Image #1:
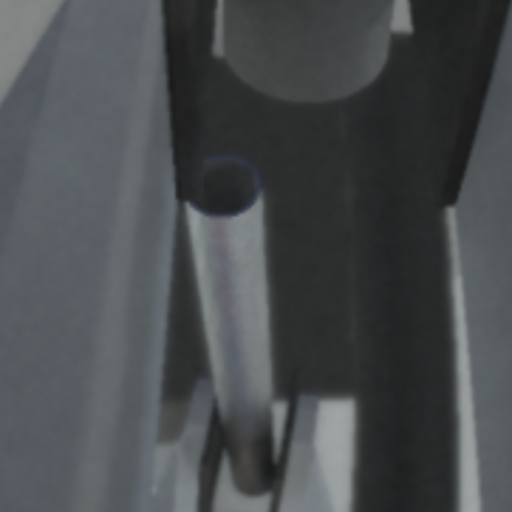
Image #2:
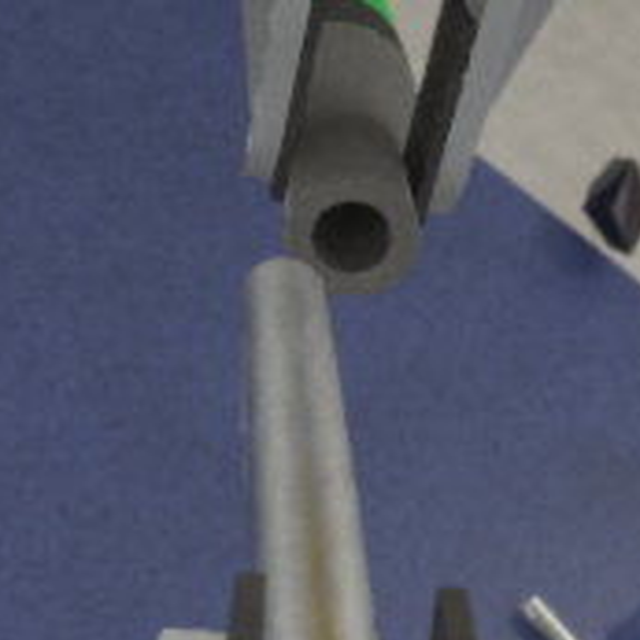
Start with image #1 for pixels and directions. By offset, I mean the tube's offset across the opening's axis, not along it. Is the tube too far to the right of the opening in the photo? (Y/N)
N
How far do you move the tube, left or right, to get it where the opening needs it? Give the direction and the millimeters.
7.5 mm right
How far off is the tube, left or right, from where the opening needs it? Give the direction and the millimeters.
7.5 mm left
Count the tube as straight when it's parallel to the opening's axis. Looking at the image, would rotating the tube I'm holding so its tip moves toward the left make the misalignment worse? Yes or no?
Yes
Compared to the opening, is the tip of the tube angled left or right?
Left.
